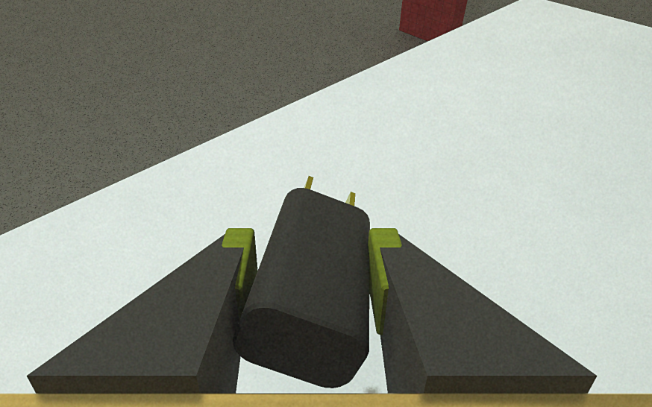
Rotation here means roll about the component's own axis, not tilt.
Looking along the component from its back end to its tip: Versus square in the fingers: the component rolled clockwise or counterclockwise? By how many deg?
clockwise, 19.8 degrees

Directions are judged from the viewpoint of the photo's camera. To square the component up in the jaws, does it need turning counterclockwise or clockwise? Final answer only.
counterclockwise

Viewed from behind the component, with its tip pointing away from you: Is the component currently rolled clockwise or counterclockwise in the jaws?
clockwise
